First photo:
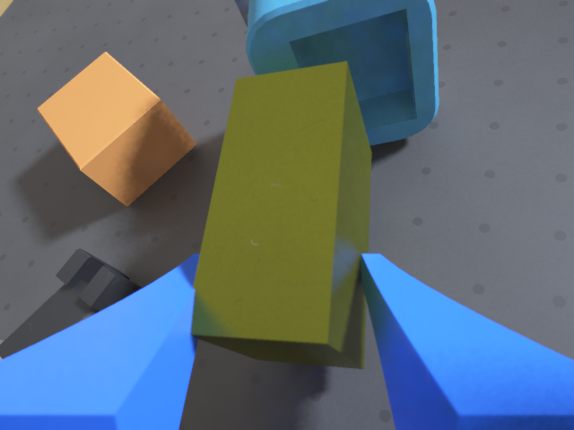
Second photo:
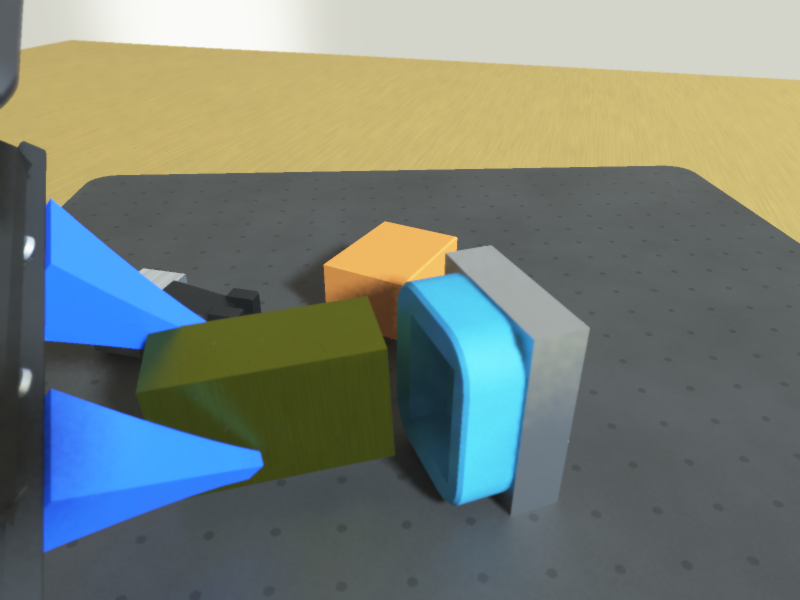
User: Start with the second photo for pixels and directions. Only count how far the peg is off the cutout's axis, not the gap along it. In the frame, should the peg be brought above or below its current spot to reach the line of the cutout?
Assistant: Below
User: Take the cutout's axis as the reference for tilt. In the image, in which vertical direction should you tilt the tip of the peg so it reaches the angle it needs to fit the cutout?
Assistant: Up
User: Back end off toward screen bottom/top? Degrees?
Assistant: Toward screen top, 2.5°
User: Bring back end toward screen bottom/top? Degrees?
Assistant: Toward screen bottom, 2.5°
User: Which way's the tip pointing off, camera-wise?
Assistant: Toward the camera.
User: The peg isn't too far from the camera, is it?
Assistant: Yes, it is.
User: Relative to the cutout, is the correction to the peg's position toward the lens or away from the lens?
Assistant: Toward the lens
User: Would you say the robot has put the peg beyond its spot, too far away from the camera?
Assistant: Yes
